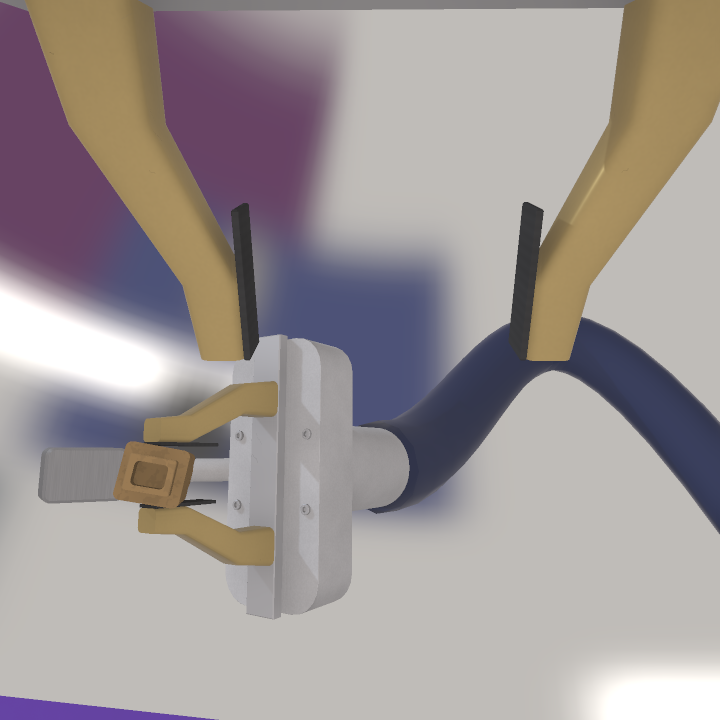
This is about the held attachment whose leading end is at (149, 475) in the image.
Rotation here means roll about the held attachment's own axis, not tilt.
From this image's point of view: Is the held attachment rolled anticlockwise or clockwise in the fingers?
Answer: clockwise
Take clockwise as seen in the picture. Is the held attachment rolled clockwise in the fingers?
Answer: yes
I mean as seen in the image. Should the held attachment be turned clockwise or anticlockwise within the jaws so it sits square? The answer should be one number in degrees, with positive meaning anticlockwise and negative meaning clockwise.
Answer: 10.6
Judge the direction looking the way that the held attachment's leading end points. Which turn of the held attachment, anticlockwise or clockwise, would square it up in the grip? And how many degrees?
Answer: clockwise, 10.6°
